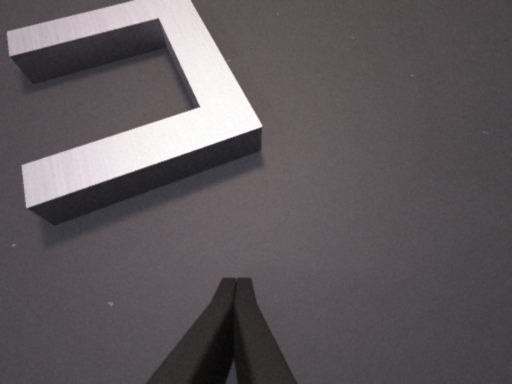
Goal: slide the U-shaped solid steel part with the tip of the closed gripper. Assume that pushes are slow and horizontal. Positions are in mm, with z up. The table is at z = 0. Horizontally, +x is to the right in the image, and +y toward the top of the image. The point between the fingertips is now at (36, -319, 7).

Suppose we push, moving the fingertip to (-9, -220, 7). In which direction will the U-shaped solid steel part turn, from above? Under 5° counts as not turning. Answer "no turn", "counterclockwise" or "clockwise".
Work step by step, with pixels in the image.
The push goes from (236, 304) to (157, 106).
In the image, it goes mostly up.
The center of mass is at (148, 82). Projected to the push's height, it's at (150, 86).
The push's line passes through the center of mass.
Pushing up, through the center of mass, slides it with almost no turn.
Answer: no turn
